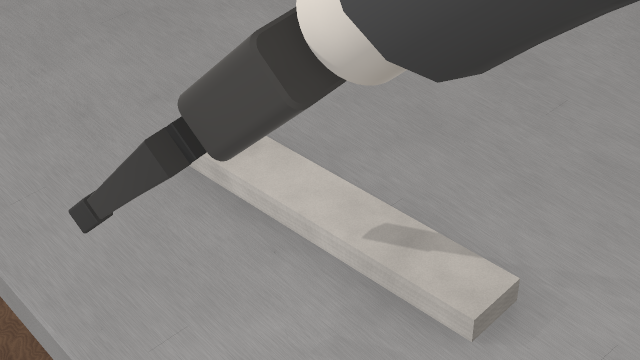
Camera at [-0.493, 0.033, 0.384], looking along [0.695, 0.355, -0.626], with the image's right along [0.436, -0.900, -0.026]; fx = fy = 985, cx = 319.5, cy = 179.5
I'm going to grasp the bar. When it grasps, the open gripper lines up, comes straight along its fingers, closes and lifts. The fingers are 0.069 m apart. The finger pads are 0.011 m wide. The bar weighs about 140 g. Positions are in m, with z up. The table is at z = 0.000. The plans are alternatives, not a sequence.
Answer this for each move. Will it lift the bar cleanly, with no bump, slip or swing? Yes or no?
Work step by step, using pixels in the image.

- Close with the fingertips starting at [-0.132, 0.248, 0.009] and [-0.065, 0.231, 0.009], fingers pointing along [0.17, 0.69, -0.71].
Open fingertips: [274, 235] and [349, 175]
Their height above the table: 0.009 m
Way in: clear.
The fingers overlap it by 0.016 m from their tips.
Width at the pads: 0.041 m
Once gripped, the pads press on it head-on.
Weight: about 140 g
Center of mass: [327, 210]
The pads can hold that.
Answer: Yes

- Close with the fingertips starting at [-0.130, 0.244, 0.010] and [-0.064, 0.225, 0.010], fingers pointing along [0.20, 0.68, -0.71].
Open fingertips: [281, 233] and [359, 175]
Their height above the table: 0.010 m
Way in: clear.
The fingers overlap it by 0.015 m from their tips.
Width at the pads: 0.039 m
Once gripped, the pads press on it head-on.
Weight: about 140 g
Center of mass: [327, 210]
The pads can hold that.
Answer: Yes
